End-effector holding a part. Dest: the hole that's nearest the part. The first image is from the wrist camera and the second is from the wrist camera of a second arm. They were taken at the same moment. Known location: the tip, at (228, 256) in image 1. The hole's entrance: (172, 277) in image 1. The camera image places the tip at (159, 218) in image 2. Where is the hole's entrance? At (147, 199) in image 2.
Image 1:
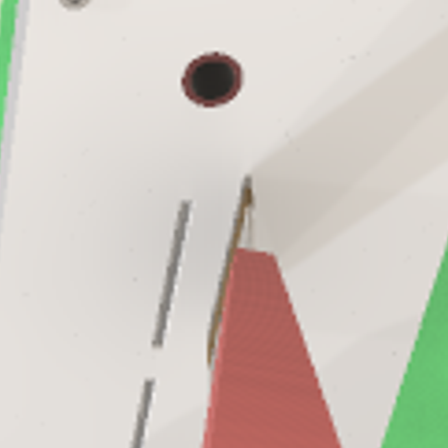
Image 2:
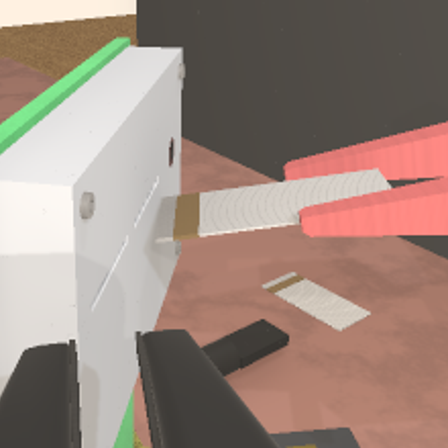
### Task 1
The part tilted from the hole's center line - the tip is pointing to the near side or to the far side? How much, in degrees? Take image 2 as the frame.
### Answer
near side, 3°
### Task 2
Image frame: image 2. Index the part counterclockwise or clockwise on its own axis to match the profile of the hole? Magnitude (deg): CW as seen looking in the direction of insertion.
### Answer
counterclockwise, 2°
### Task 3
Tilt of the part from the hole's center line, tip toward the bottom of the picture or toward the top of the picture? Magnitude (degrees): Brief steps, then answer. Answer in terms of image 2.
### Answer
Tip at (159, 218)
50 mm back along its center line: (365, 191)
If it were straight, that would be at (369, 237)
The difference has a component of 45.8 px toward the top of the picture
At about 4.27 px/mm, that's 45.8 / 4.27 = 10.7 mm
Its tail end leans asin(10.7 / 50) = 12° that way, so its tip points toward the bottom of the picture
Final answer: down, 12°
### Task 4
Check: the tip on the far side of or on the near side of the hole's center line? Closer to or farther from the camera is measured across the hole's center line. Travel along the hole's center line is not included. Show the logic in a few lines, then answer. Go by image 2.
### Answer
Image 2: tip at (159, 218), hole at (147, 199)
Image 1: tip at (228, 256), hole at (172, 277)
Let g be the gap along the axis, d the offset away from image 2's camera, and s the offset downward in image 2
s ≈ 4.2 mm
In image 2 it looks 3.4 mm out along the axis: 0.98 g + 0.19 d = 3.4
In image 1 it looks 8.8 mm across the axis (right is positive): 0.69 d + 0.72 s = 8.8
Solving: g = 1.8 mm, d = 8.4 mm
Final answer: far side
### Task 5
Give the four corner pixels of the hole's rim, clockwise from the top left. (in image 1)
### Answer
(182, 202), (192, 203), (162, 348), (153, 347)
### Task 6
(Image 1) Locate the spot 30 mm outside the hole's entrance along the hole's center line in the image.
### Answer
(201, 416)
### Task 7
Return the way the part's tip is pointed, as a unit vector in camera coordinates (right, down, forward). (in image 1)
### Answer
[0.00, -0.42, 0.91]
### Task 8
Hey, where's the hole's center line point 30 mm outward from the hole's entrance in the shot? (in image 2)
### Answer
(275, 210)
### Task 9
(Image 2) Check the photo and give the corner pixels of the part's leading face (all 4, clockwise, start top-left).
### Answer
(162, 197), (162, 201), (156, 242), (155, 238)
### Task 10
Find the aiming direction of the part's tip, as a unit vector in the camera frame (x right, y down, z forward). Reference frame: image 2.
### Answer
[-0.98, 0.14, 0.12]
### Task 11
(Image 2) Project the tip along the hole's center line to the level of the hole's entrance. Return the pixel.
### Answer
(151, 217)
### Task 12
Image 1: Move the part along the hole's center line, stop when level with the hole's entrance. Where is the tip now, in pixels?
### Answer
(226, 249)
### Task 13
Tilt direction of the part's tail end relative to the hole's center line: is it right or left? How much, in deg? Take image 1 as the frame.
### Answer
left, 7°
